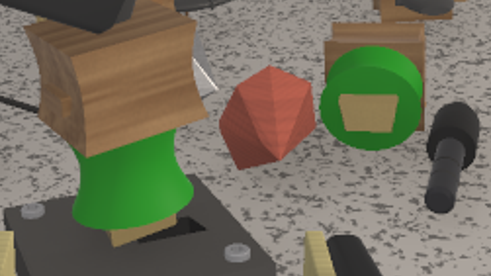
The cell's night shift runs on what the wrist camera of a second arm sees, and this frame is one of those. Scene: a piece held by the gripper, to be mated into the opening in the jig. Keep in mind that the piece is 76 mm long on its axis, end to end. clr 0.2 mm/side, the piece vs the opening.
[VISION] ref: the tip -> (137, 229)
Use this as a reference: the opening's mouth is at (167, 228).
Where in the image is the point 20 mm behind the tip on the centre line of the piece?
(124, 136)
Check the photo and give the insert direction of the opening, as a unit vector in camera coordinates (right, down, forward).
[0.06, 0.98, 0.20]
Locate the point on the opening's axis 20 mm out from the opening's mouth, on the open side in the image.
(161, 133)
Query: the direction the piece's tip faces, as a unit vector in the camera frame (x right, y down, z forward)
[0.13, 0.96, 0.25]
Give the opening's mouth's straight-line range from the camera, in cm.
22.2 cm
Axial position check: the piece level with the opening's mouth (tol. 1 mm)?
yes
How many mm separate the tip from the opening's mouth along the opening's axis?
0.7 mm
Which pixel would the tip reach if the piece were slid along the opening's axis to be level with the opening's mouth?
(137, 232)
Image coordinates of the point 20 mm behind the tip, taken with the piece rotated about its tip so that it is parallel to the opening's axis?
(130, 133)
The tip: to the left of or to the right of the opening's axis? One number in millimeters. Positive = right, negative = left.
-6.0
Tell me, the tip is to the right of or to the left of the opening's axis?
left
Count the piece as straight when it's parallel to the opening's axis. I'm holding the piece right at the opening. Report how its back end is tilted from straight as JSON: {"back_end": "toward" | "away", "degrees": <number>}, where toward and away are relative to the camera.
{"back_end": "toward", "degrees": 3}
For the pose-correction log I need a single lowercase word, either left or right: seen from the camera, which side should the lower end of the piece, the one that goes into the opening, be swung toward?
left
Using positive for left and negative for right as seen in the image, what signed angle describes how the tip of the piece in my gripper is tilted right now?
-4°
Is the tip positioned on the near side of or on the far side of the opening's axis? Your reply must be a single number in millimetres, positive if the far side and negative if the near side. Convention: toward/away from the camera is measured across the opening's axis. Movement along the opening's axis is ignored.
-0.6
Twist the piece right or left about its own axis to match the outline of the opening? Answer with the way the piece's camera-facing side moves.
left
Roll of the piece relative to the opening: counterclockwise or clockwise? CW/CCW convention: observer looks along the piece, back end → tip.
counterclockwise
